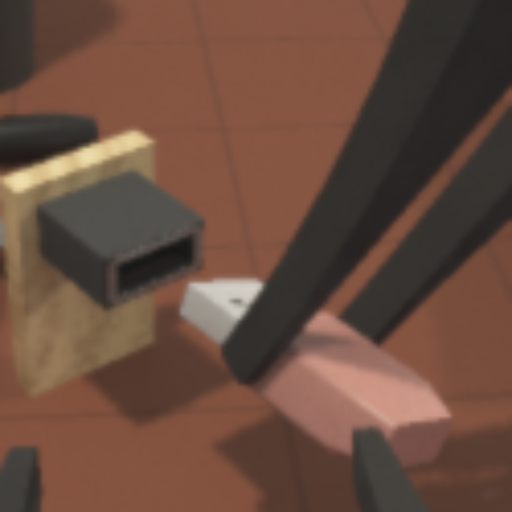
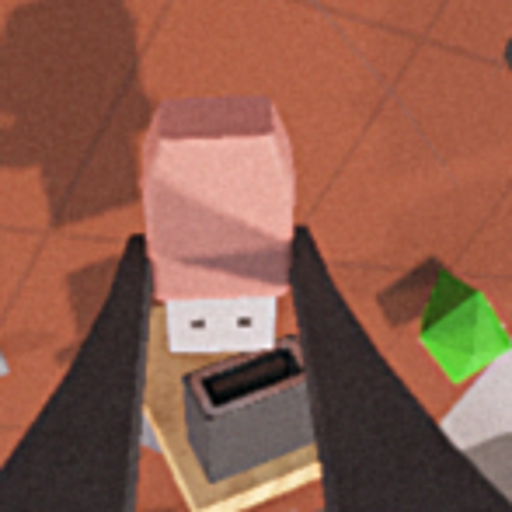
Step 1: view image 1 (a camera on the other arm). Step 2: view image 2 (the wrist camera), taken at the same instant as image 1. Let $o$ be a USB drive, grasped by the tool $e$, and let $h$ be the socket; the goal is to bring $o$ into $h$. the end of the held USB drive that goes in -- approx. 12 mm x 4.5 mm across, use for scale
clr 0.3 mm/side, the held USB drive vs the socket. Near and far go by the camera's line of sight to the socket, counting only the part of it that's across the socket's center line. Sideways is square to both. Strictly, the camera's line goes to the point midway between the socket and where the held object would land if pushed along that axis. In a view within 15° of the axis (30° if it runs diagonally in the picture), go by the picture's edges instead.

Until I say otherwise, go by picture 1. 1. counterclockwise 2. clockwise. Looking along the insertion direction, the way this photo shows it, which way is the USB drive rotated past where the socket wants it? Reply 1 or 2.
2
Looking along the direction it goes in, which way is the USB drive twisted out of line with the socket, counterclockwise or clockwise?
It's twisted 22° clockwise out of line.
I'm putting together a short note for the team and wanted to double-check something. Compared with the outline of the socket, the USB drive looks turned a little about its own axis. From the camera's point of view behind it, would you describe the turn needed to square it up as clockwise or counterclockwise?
Counterclockwise
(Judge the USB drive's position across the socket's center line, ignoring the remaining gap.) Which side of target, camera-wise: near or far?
Far.
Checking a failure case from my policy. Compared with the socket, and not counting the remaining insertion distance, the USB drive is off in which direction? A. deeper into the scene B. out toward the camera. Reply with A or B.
A
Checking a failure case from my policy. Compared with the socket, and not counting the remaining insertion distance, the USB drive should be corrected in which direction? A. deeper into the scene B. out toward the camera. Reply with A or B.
B
